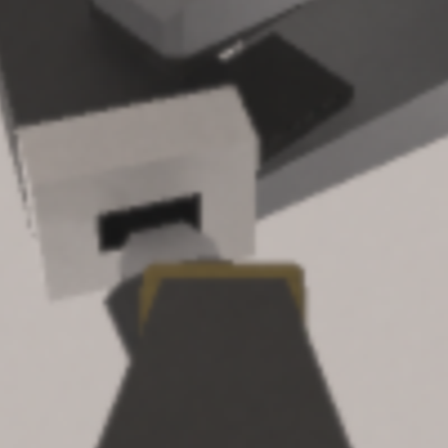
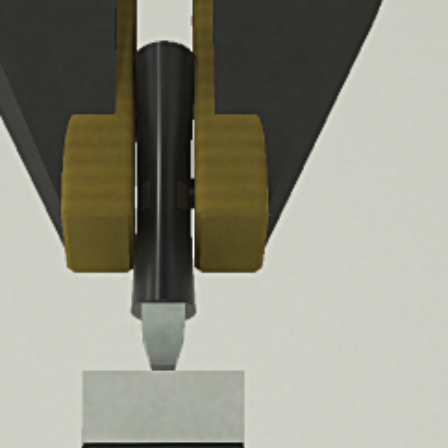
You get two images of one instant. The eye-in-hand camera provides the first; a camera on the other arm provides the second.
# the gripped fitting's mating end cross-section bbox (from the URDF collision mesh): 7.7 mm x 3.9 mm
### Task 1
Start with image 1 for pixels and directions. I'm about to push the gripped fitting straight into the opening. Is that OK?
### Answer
Yes. It's lined up and straight, so push it straight in.
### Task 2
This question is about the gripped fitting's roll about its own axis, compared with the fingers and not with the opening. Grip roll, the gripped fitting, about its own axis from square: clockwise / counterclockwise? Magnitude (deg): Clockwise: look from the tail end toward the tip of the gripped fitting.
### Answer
0 degrees
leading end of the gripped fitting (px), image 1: [157, 237]
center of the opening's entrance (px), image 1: [149, 223]
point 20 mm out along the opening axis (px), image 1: [217, 425]
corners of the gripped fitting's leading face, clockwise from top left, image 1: [131, 233], [183, 222], [184, 240], [132, 251]
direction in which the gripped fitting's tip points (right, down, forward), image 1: [-0.27, -0.69, 0.66]
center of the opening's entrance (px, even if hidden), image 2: [163, 386]
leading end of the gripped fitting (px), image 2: [163, 368]
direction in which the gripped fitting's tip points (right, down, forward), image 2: [-0.01, 0.99, -0.16]
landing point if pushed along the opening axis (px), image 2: [163, 385]
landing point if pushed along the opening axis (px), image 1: [152, 222]
